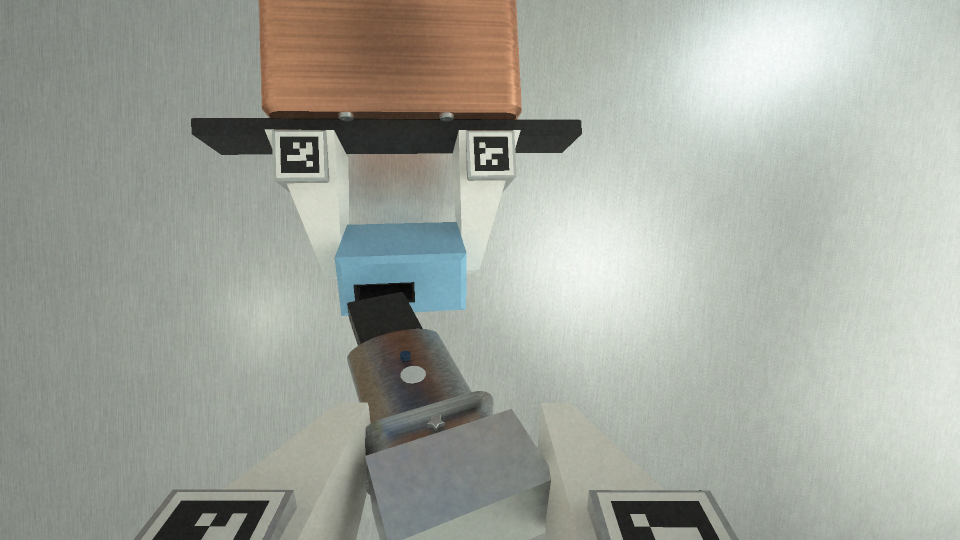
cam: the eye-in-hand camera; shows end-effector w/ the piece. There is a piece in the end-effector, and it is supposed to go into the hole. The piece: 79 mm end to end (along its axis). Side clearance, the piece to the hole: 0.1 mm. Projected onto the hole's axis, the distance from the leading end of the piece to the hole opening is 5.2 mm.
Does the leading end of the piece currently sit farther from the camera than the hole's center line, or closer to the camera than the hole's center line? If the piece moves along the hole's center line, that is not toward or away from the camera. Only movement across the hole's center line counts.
farther
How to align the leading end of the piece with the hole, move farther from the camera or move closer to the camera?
closer
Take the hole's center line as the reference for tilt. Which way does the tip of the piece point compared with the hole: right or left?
Left
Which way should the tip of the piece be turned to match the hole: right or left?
Right
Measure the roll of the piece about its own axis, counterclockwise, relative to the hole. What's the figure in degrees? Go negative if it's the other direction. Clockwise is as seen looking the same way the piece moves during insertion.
1
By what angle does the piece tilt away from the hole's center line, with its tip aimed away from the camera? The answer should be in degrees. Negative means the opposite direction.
-3
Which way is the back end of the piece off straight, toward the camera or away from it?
Away from the camera, by 3°.
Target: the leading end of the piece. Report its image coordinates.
[375, 304]
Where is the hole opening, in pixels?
[384, 293]
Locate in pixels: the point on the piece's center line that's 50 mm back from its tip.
[425, 419]
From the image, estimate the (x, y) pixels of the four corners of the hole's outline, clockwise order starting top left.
[356, 286], [412, 284], [412, 300], [357, 303]
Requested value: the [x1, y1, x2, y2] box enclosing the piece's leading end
[348, 291, 402, 316]
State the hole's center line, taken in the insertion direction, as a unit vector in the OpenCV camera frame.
[-0.14, -0.40, 0.90]
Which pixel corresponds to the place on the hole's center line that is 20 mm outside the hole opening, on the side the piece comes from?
[381, 325]
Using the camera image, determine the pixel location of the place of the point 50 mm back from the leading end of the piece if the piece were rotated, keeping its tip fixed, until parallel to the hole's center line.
[361, 412]
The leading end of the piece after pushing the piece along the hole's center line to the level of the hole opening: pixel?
[376, 296]
